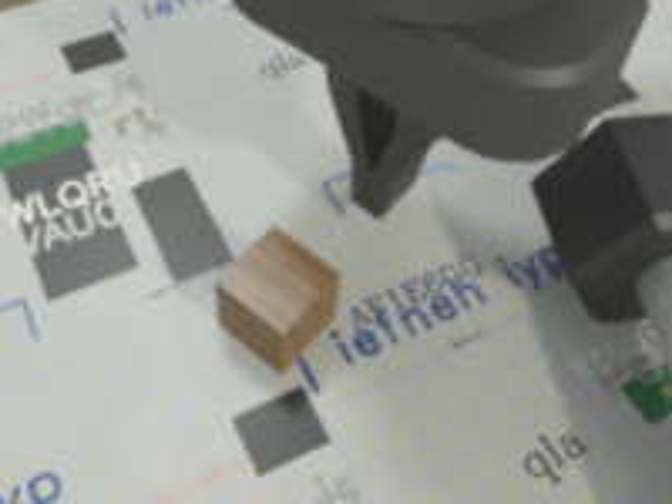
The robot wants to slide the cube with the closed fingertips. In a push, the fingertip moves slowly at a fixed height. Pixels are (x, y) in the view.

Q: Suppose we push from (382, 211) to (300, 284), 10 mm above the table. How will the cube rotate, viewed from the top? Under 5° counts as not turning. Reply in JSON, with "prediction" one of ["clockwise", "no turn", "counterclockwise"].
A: {"prediction": "no turn"}
